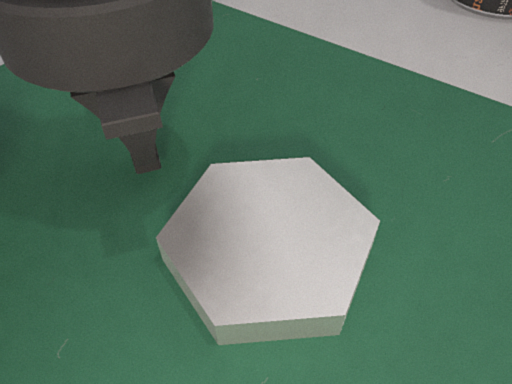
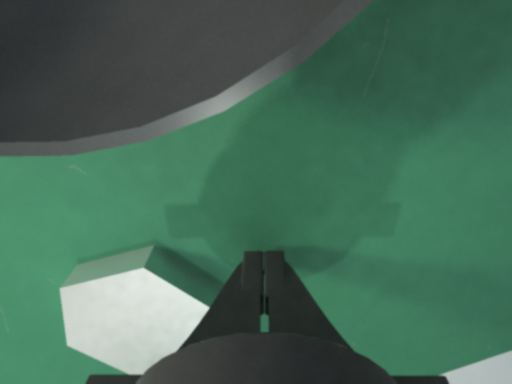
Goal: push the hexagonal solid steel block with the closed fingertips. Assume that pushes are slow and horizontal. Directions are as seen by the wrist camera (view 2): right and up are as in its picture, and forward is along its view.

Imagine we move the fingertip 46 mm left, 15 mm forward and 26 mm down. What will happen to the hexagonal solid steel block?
It slides along with almost no turn.

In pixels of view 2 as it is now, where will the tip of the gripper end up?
(172, 304)

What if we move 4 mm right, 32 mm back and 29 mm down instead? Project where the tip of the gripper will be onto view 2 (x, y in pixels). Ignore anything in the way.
(278, 362)
